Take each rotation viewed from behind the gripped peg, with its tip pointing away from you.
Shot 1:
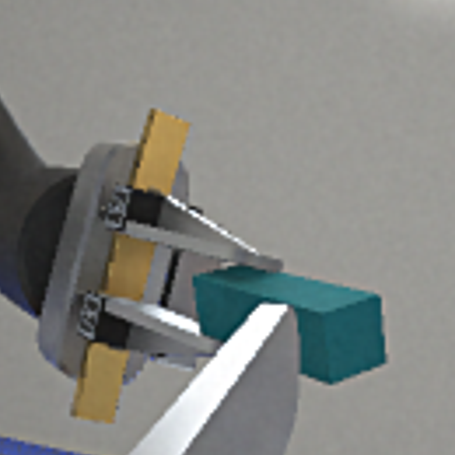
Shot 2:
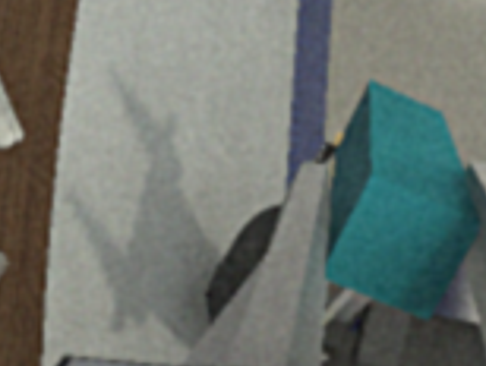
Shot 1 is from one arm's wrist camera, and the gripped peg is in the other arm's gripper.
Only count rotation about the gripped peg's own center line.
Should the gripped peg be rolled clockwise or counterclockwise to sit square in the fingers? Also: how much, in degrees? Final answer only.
25° counterclockwise
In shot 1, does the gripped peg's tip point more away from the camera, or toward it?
Toward
